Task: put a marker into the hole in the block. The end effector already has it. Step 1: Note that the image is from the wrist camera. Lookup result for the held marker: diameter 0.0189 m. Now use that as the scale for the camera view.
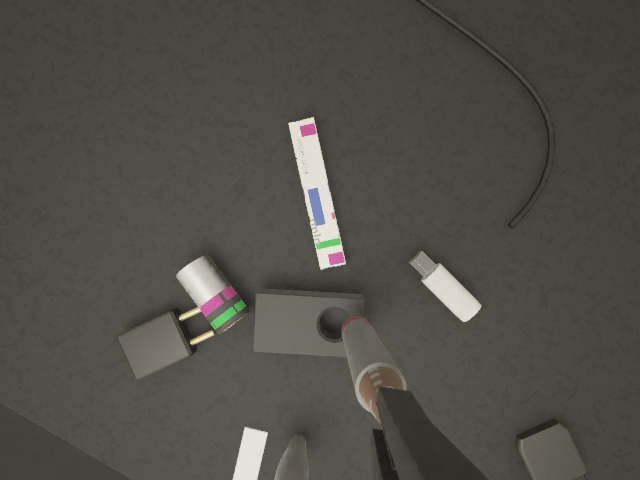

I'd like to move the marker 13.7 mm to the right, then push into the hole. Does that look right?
Not yet. That move goes the wrong way. Shift the marker 13.7 mm to the left. Then guide it straight in.
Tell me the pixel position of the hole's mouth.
(334, 324)
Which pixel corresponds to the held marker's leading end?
(356, 330)
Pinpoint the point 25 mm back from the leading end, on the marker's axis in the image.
(361, 341)
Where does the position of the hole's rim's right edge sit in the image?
(349, 324)
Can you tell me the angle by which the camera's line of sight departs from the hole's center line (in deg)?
12.3
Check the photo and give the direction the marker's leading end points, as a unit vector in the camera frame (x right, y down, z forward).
[-0.01, 0.02, 1.00]
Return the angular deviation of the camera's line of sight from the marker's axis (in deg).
13.8
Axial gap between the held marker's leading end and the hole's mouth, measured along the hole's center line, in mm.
Hard to tell when looking along the axis: probably 3 to 30 mm. A side view would help.
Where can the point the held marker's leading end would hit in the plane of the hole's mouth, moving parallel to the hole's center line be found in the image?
(355, 324)
